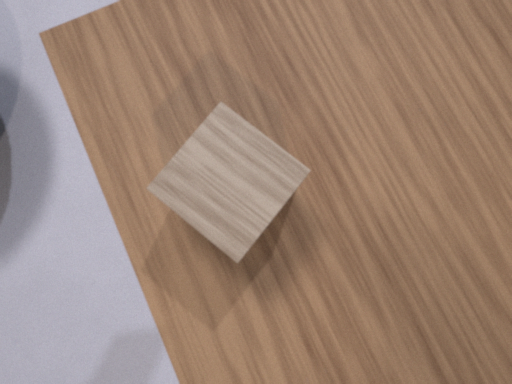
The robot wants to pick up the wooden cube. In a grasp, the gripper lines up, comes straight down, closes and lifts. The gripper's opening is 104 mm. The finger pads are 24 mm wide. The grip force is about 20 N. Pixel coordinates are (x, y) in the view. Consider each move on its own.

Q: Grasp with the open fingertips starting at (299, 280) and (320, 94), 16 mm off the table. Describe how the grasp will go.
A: It slips out as the fingers close.

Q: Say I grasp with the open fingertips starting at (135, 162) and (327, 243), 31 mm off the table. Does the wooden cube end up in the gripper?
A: Yes.

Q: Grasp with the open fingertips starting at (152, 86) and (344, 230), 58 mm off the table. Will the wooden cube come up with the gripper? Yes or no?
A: No

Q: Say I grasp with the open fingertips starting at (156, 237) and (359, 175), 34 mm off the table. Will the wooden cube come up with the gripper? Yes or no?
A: Yes

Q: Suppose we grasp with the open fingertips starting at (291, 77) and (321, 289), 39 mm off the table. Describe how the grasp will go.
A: It slips out as the fingers close.

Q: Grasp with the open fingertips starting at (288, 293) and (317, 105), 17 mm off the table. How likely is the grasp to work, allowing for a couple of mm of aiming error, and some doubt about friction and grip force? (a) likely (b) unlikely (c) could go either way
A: b

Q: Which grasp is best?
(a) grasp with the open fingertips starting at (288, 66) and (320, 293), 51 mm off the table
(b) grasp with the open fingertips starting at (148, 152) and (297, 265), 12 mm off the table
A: (b)

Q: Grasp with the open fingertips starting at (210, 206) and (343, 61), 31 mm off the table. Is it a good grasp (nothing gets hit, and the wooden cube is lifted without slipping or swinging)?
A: No.
